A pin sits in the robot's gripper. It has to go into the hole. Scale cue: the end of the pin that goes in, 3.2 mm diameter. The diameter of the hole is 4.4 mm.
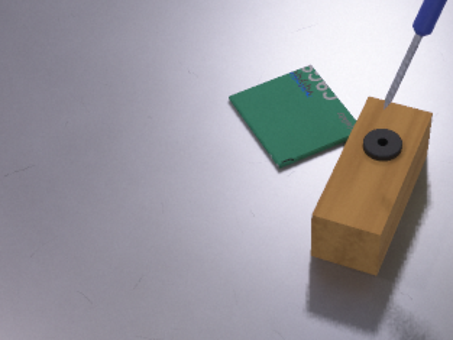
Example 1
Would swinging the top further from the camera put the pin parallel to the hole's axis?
no
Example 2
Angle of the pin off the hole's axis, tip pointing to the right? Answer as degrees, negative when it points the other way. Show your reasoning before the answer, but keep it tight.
Tip at [384, 109]
30 mm back along its center line: [416, 41]
If it were straight, that would be at [389, 52]
The difference has a component of 26.4 px to the right
At about 2.68 px/mm, that's 26.4 / 2.68 = 9.9 mm
Its top leans asin(9.9 / 30) = 19° that way, so its tip points to the left
So: -19
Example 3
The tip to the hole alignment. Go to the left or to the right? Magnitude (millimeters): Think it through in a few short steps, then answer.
Tip at [384, 109], hole at [382, 142]
Gap along the axis ≈ 20.3 mm
Pushed straight in, it lands at [381, 144]
Its miss has a component of 1.3 px to the left
Scale that way ≈ 2.5 px/mm
Offset = 1.3 / 2.5 = 0.5 mm
So: right, 0.5 mm
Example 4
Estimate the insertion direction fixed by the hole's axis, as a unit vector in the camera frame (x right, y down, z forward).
[0.04, 0.65, 0.76]
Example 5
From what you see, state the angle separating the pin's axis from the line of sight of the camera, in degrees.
72 degrees
